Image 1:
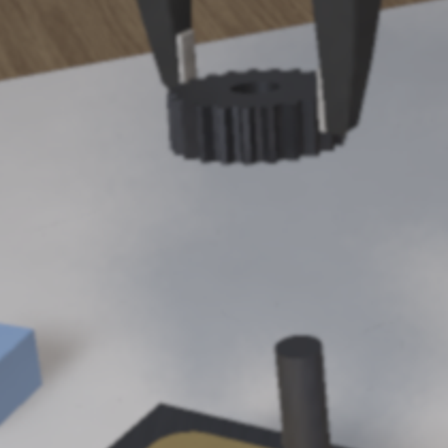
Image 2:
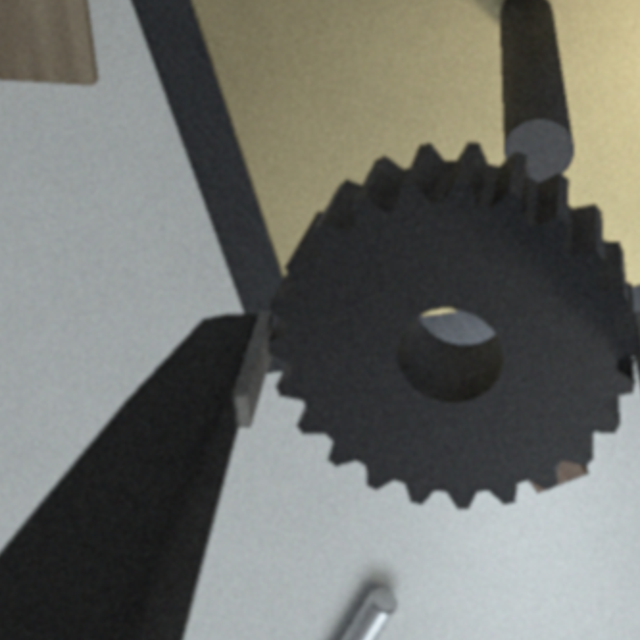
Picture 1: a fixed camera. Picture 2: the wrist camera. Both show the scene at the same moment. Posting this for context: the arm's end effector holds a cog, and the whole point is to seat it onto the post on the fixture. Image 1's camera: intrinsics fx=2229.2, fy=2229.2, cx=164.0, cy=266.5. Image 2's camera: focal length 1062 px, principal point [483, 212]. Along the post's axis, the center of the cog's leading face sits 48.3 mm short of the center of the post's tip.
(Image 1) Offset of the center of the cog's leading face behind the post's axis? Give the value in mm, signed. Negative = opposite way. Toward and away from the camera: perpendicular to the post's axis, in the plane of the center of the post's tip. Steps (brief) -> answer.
Image 1: leading end at [258, 142], post at [298, 346]
Image 2: leading end at [462, 301], post at [539, 151]
Let g be the gap along the axis, d the offset away from image 1's camera, and s the offset to the right in image 1
s ≈ -5.1 mm
In image 1 it looks 47.9 mm out along the axis: 0.87 g + 0.49 d = 47.9
In image 2 it looks 17.2 mm out along the axis: 0.47 g - 0.71 d - 0.52 s = 17.2
Solving: g = 48.5 mm, d = 11.6 mm
Answer: +11.6
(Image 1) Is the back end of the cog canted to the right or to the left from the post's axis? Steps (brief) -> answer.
Leading end at [258, 142]
10 mm back along its center line: [255, 100]
If it were straight, that would be at [254, 103]
The difference has a component of 1.6 px to the right
At about 4.35 px/mm, that's 1.6 / 4.35 = 0.4 mm
Its back end leans asin(0.4 / 10) = 2° that way, so its leading end points to the left
Answer: Right
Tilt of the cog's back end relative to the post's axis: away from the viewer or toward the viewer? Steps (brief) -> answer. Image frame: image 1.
Leading end at [258, 142]
10 mm back along its center line: [255, 100]
If it were straight, that would be at [254, 103]
The difference has a component of 2.8 px away from the viewer
At about 1.68 px/mm, that's 2.8 / 1.68 = 1.7 mm
Its back end leans asin(1.7 / 10) = 10° that way, so its leading end points toward the viewer
Answer: Away
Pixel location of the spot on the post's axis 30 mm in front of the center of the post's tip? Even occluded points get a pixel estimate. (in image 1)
[288, 233]
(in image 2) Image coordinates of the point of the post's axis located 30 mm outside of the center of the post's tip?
[548, 254]
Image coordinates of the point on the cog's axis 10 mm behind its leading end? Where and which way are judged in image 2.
[453, 343]
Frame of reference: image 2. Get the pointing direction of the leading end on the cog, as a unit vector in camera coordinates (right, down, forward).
[0.08, -0.39, 0.92]
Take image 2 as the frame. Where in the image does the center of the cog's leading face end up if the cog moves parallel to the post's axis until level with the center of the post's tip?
[467, 122]
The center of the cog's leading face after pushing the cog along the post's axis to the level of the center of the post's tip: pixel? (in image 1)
[275, 324]
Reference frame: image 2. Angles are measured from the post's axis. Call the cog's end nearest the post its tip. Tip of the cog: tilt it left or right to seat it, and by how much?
Left by 4°
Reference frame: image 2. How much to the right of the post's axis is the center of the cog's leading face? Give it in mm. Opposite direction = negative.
-11.5
